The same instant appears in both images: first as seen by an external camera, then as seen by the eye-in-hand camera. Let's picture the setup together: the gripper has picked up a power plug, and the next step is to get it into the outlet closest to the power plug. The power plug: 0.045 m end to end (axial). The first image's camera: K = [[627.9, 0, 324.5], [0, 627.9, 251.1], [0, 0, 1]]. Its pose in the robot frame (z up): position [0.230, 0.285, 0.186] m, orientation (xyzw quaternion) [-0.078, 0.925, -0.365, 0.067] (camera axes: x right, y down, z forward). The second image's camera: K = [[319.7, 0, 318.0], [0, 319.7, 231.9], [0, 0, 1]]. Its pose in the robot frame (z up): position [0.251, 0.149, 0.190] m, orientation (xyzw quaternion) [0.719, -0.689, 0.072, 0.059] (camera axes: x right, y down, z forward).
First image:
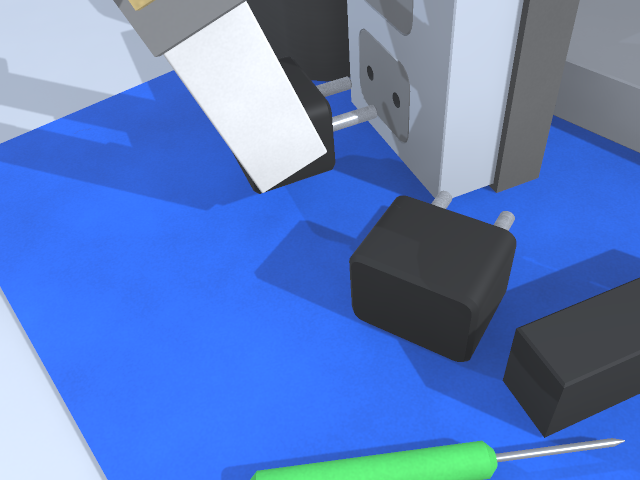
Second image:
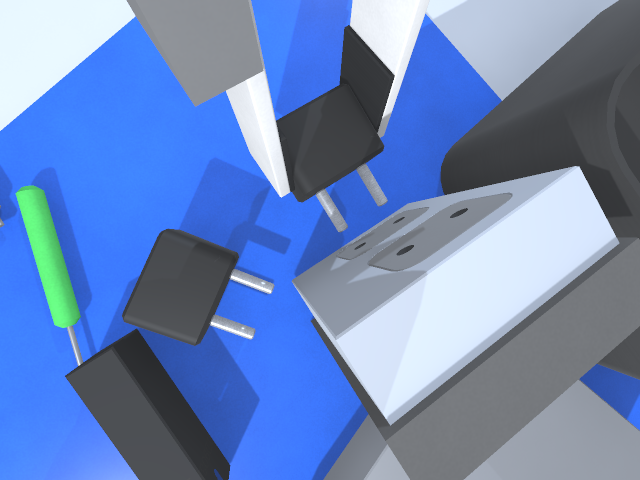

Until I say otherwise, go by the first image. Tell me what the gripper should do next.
Move the power plug 1.1 mm toward the top of the picture and 1.9 mm away from the viewer. Then guide it straight in.
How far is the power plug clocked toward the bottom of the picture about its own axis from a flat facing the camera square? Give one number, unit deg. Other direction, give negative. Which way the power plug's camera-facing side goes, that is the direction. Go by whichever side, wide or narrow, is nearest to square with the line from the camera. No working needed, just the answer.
+36
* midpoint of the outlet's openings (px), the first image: [382, 86]
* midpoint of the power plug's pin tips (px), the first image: [362, 96]
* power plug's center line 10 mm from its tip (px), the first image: [334, 104]
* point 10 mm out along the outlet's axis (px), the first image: [355, 94]
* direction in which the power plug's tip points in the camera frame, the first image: [0.91, -0.34, 0.23]
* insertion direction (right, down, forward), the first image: [0.92, -0.33, 0.23]
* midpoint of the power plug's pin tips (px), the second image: [363, 217]
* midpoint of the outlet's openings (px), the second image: [379, 233]
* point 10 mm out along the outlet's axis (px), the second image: [366, 211]
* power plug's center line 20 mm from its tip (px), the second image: [336, 172]
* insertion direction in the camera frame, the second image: [0.53, 0.85, 0.09]
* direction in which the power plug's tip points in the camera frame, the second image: [0.53, 0.85, 0.08]
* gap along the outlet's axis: 8.7 mm
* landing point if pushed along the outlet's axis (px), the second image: [375, 236]
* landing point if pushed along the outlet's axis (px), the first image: [385, 89]
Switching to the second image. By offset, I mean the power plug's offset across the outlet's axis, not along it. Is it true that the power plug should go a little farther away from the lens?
Yes
